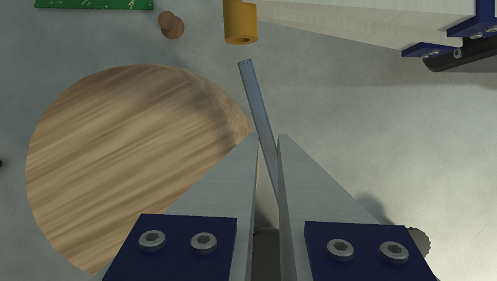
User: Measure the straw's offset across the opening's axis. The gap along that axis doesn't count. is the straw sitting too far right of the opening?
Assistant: yes

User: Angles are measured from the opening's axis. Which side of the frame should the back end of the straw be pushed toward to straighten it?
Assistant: Left

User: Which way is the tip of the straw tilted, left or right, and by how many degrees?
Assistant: Left, 13 degrees

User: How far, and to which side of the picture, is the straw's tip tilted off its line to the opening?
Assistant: 13° to the left
